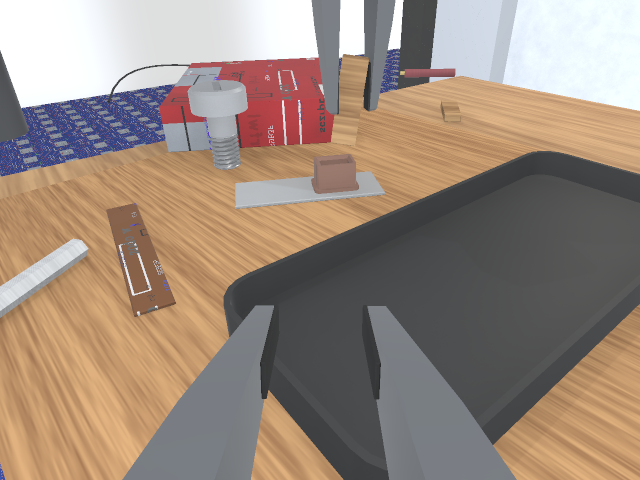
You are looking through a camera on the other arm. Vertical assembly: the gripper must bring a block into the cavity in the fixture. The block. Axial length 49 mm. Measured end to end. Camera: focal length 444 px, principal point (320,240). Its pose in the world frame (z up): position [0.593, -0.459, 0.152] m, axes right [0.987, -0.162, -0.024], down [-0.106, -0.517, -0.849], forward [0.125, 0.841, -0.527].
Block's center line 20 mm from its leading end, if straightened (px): (343,109)
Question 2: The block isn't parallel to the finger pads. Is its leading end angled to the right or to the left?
Left
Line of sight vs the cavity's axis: 68 degrees
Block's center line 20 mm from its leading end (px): (348,109)
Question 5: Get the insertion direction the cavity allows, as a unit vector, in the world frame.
[0.00, 0.00, -1.00]
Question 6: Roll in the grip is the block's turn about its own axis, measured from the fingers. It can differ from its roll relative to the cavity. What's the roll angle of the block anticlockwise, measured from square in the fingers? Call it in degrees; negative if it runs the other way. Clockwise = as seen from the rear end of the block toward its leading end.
-20
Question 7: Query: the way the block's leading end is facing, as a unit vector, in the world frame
[-0.15, 0.00, -0.99]
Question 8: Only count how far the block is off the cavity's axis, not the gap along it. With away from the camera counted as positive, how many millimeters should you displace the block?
4 mm
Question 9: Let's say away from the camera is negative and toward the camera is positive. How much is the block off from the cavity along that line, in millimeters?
+4 mm
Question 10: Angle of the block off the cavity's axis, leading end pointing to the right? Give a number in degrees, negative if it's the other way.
-8
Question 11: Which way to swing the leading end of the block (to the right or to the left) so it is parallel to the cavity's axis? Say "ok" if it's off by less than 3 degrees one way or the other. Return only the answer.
Right
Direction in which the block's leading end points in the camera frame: [-0.12, 0.86, 0.50]
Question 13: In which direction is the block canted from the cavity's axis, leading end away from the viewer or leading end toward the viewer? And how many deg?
2 degrees toward
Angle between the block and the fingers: 8 degrees
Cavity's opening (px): (334,160)
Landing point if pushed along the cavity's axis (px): (342,162)
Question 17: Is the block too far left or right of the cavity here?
right
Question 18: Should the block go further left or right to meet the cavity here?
left
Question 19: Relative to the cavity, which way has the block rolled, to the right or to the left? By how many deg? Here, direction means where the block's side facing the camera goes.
15 degrees left
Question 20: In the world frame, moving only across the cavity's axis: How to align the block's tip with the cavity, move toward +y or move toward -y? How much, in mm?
5 mm +y
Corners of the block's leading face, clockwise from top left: (332,140), (354,143), (353,146), (331,143)
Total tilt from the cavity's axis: 8 degrees
